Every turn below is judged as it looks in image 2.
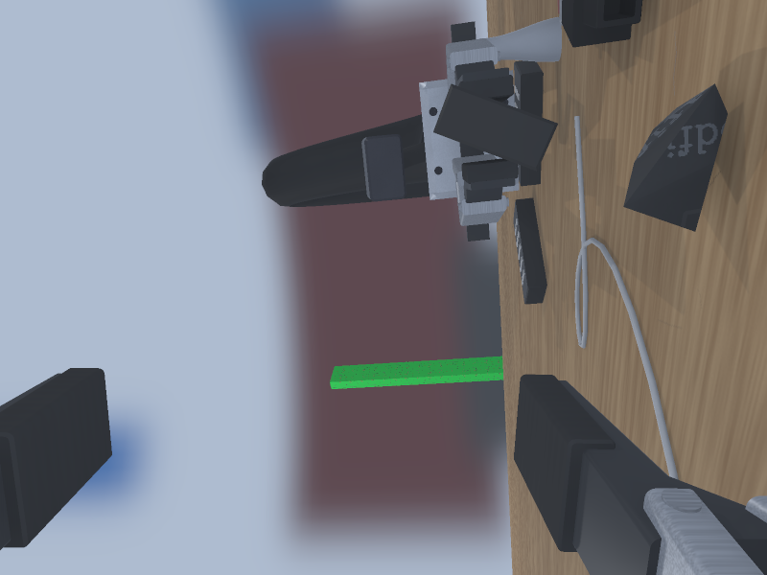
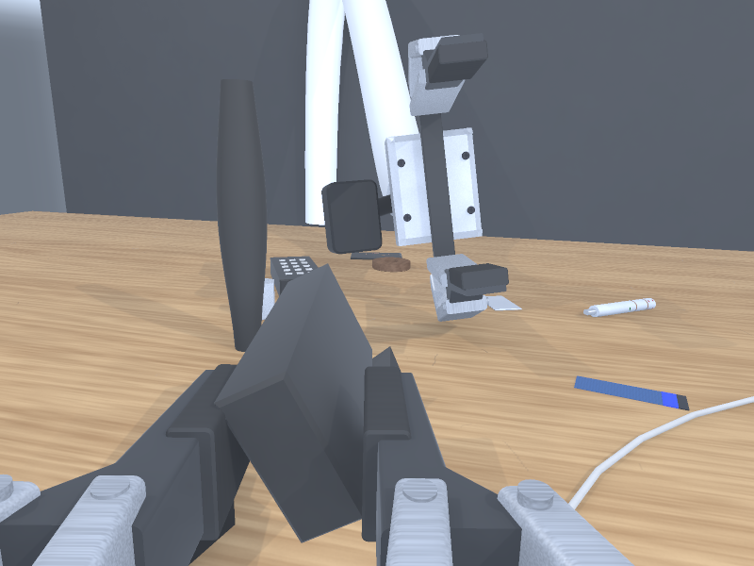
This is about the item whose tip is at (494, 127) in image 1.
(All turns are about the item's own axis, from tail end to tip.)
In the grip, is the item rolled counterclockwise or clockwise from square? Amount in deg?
Counterclockwise, 27°

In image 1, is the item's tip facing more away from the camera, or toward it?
Toward

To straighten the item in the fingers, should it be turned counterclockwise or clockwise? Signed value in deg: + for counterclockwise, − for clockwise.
-27
